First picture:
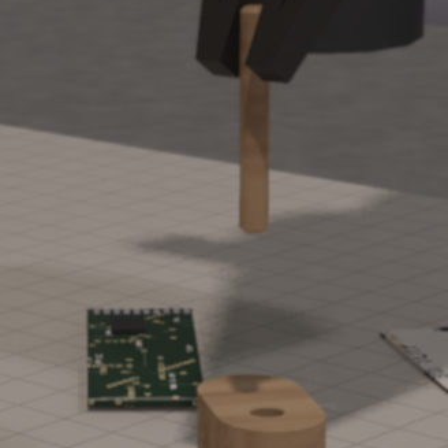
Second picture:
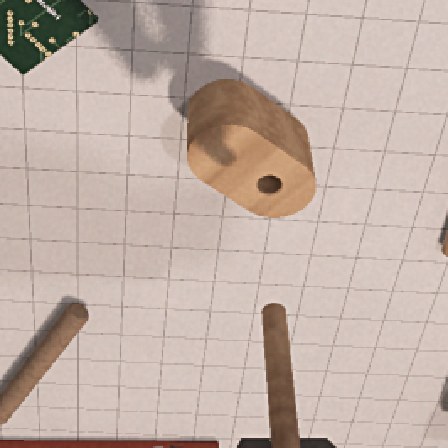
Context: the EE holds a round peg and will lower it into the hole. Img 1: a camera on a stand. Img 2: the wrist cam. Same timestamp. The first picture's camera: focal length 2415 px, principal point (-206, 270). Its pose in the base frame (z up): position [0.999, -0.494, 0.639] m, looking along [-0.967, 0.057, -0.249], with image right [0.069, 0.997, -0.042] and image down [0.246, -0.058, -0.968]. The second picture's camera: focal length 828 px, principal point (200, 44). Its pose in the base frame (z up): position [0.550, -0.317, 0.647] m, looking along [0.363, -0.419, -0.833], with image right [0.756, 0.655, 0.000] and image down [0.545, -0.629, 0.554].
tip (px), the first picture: (253, 231)
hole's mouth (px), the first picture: (266, 411)
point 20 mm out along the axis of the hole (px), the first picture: (267, 289)
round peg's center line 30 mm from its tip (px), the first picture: (255, 39)
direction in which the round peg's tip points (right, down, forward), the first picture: [0.04, 0.97, 0.25]
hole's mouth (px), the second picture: (269, 185)
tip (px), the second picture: (273, 308)
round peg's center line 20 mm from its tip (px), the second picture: (282, 410)
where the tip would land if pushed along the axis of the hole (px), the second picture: (263, 193)
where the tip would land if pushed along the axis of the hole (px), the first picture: (252, 413)
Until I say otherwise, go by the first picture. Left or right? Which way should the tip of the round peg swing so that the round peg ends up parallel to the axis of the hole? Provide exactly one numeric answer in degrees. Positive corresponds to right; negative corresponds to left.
0
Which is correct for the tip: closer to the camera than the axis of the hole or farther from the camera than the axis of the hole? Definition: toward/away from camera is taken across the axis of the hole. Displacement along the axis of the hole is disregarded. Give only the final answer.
closer
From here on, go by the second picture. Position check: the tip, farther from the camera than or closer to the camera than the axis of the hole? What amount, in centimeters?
farther, 0.20 cm
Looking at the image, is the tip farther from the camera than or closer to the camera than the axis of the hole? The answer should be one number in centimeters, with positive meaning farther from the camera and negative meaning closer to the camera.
0.20
